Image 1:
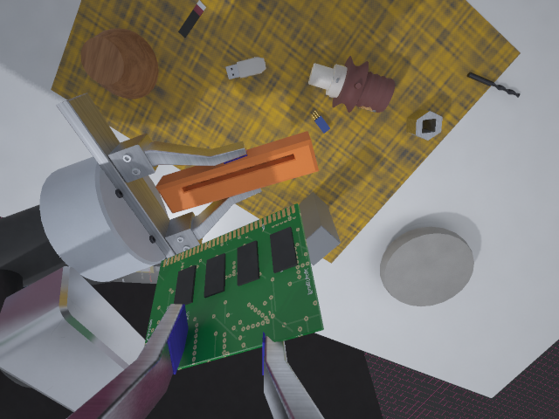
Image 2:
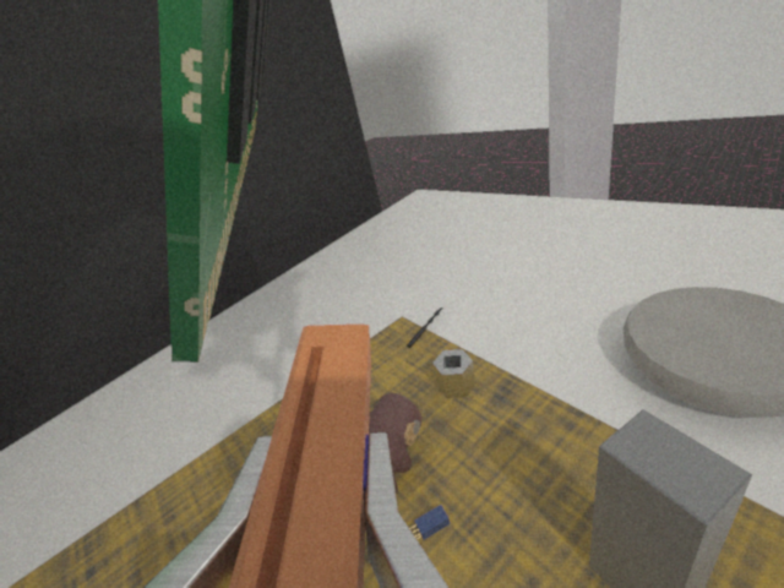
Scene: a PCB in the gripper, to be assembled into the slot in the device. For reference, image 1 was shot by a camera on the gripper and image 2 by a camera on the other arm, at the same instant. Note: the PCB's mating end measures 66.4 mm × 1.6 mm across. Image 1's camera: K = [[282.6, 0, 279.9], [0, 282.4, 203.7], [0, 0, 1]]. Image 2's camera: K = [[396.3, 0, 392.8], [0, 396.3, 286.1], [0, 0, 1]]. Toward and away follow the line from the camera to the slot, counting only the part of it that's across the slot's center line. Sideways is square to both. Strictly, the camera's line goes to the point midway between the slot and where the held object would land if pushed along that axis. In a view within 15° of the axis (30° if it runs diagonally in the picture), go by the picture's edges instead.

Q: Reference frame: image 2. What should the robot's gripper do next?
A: Tilt the PCB's rear end 14.3 deg left and 6.6 deg to the far side, pivoting on its leading end. Turn it 11.9 deg clockwise, as seen from its rear end. Then slide it straight in.

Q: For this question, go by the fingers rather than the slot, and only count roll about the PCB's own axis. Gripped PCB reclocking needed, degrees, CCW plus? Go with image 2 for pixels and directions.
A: -29.0°

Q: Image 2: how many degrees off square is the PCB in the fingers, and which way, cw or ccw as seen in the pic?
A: 29.0° ccw
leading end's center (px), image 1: (224, 235)
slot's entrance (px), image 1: (237, 173)
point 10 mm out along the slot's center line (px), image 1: (235, 182)
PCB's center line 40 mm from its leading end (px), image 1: (221, 338)
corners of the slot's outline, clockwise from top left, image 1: (181, 188), (293, 154), (295, 159), (183, 192)
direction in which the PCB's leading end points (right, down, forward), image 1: [-0.11, -0.74, 0.66]
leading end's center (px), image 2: (234, 186)
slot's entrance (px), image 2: (294, 450)
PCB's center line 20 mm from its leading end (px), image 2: (244, 10)
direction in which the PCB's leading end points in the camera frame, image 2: [-0.25, 0.83, 0.50]
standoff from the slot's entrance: 55 mm
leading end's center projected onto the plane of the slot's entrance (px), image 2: (294, 451)
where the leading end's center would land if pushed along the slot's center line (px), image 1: (236, 174)

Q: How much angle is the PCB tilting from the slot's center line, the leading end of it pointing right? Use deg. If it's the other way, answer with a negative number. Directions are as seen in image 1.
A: -7.3

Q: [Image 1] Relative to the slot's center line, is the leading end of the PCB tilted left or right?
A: left
